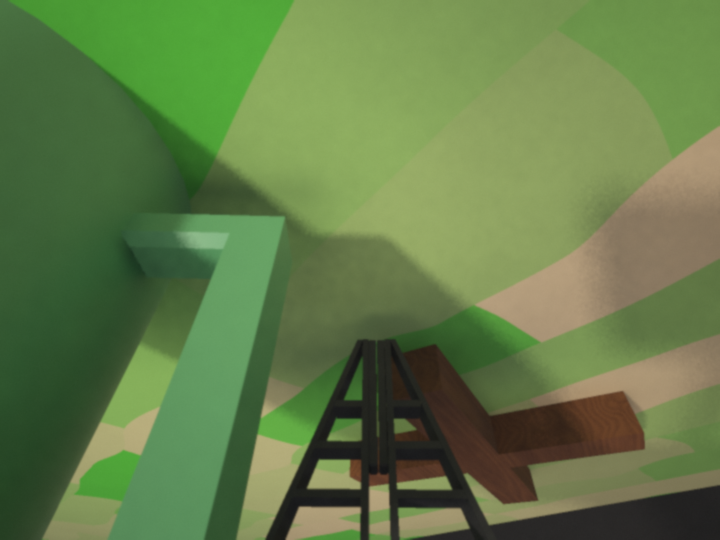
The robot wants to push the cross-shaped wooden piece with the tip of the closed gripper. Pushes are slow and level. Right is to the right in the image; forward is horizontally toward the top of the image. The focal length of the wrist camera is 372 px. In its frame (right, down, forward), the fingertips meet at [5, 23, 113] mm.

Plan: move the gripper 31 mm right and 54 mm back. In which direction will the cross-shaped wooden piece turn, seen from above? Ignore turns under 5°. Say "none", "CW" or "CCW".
none

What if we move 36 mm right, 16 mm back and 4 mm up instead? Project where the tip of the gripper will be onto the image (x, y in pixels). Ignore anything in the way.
[486, 385]

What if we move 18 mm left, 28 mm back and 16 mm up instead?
[318, 434]
